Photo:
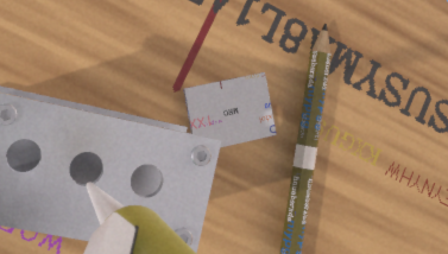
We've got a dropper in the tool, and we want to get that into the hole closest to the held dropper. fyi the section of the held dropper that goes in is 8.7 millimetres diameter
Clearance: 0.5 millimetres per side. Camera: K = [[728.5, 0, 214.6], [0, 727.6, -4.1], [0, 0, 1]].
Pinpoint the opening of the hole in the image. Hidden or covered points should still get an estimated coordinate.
(86, 168)
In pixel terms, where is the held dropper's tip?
(89, 185)
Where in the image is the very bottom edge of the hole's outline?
(86, 186)
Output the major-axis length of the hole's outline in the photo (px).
35
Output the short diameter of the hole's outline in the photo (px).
33
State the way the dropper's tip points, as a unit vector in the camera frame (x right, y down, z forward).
[-0.33, 0.02, 0.94]
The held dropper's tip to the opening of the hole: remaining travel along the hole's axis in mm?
Unclear when looking along the axis: probably 15 to 38 mm. A side view would help.
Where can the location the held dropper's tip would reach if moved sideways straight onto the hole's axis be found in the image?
(95, 183)
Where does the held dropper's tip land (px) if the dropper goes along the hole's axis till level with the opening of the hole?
(81, 170)
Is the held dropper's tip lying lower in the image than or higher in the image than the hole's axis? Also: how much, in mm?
0.4 mm lower
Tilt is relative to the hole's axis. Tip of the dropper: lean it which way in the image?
Right
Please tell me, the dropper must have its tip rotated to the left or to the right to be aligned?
To the right.
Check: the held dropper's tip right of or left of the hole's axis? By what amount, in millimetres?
1.4 mm left
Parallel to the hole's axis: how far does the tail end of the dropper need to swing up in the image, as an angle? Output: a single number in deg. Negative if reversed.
3
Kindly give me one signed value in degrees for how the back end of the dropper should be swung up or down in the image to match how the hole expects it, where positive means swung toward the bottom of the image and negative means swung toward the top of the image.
-3°
